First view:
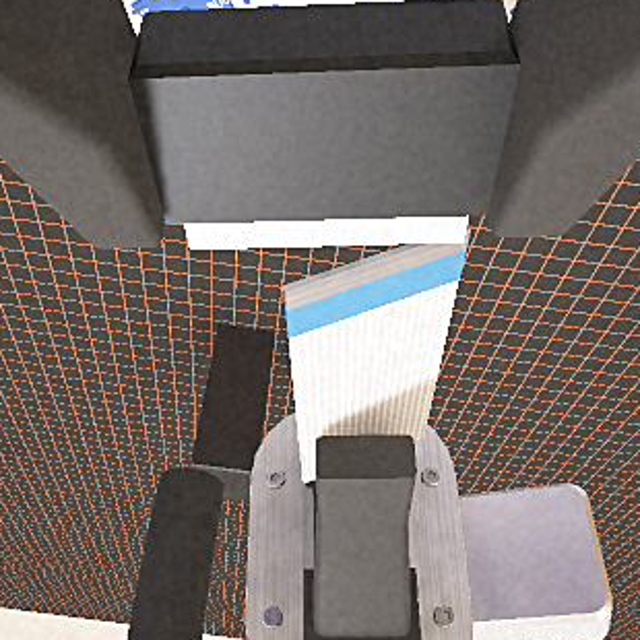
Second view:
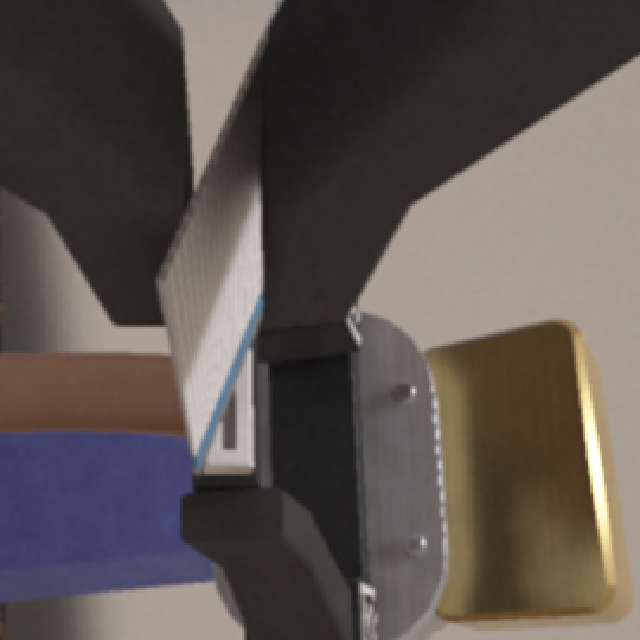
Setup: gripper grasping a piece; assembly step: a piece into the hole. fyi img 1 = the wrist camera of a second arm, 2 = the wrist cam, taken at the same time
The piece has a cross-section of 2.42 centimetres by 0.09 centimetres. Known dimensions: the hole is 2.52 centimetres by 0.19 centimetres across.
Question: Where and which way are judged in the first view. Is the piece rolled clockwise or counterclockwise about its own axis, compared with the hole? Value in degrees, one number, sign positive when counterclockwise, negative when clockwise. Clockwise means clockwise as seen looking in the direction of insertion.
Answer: -21
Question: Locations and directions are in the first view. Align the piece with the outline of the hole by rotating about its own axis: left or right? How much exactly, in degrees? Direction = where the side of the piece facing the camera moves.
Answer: Left, 21°
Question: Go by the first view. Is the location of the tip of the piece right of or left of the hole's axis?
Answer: Right
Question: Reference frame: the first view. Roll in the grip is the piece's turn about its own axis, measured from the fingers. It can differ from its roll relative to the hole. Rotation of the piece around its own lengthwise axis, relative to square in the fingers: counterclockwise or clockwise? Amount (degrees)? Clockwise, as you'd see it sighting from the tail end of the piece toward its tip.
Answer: Clockwise, 21°
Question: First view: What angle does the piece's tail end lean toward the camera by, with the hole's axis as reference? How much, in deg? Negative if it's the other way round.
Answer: -3
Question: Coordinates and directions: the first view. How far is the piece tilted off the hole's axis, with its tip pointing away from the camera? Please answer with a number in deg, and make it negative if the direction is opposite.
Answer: -3
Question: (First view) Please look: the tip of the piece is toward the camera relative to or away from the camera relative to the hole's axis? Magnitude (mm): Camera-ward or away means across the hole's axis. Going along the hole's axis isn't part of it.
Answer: Away, 0.5 mm
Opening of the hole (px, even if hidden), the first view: (325,226)
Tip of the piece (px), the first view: (378,256)
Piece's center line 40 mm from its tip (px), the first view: (367,412)
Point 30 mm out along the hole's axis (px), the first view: (328,373)
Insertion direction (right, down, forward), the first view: [-0.05, -0.58, -0.81]
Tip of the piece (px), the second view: (228,394)
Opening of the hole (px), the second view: (227,365)
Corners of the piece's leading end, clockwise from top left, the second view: (255,317), (261,319), (200,475), (193,472)
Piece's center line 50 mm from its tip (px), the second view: (224,198)
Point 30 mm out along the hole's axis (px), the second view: (239,271)
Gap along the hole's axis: 5.6 mm
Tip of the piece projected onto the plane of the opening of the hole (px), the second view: (226,406)
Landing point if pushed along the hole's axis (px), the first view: (380,223)
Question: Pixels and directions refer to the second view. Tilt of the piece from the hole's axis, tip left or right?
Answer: Right
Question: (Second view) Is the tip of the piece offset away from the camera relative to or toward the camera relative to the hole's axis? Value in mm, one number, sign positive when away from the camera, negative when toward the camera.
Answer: -6.3
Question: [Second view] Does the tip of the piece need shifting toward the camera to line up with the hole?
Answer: No
